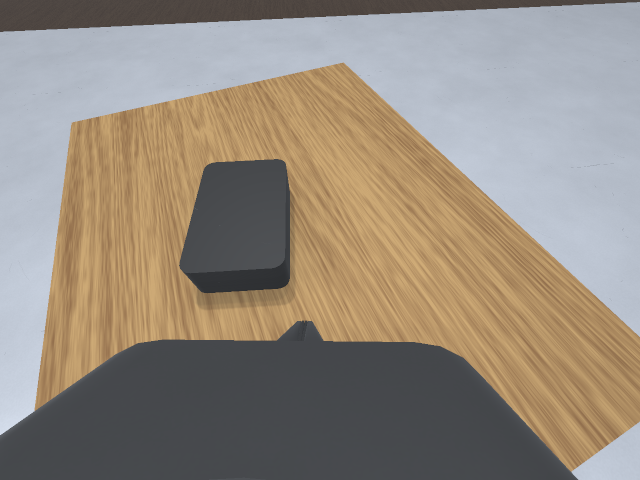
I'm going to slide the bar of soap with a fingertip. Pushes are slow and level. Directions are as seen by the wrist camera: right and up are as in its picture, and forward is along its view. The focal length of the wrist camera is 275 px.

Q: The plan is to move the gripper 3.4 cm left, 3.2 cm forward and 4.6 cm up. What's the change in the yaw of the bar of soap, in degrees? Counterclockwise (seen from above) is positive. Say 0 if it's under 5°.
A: 0
